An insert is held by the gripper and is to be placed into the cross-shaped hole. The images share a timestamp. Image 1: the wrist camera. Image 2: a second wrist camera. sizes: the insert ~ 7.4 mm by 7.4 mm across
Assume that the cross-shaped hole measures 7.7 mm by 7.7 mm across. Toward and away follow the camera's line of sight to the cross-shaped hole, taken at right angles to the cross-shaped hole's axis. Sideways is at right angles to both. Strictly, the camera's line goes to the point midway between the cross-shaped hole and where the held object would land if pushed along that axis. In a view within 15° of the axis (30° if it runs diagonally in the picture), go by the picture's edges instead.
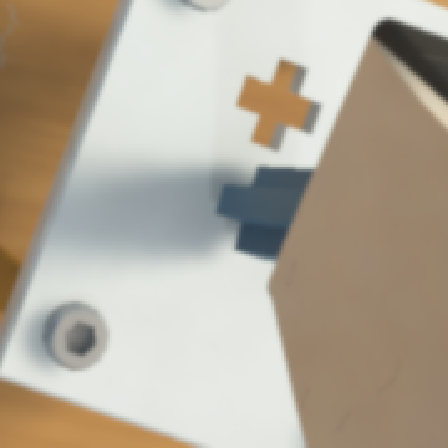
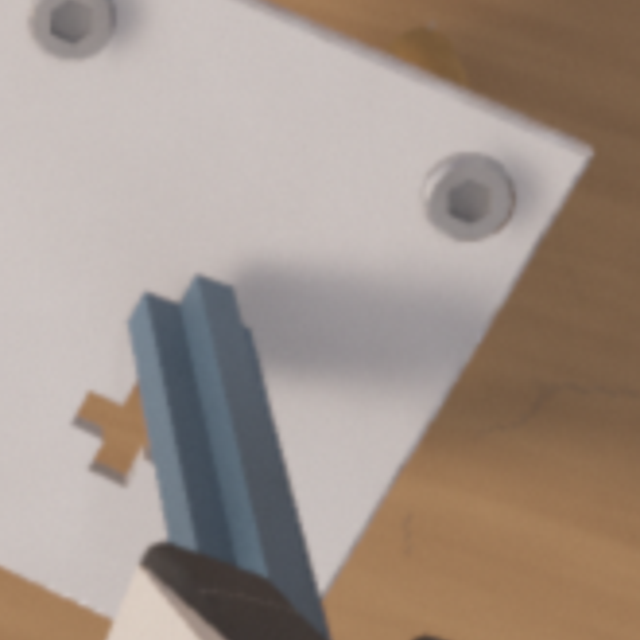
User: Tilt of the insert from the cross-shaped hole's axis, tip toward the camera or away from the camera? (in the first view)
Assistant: Away
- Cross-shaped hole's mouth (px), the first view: [279, 105]
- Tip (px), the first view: [259, 212]
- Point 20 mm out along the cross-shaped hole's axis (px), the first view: [395, 147]
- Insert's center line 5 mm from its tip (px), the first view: [278, 214]
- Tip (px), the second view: [188, 323]
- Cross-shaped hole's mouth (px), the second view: [132, 432]
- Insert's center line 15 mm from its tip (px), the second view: [218, 458]
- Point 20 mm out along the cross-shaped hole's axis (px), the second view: [132, 568]
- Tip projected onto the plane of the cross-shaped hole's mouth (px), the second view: [187, 313]
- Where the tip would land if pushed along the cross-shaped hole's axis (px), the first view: [249, 208]
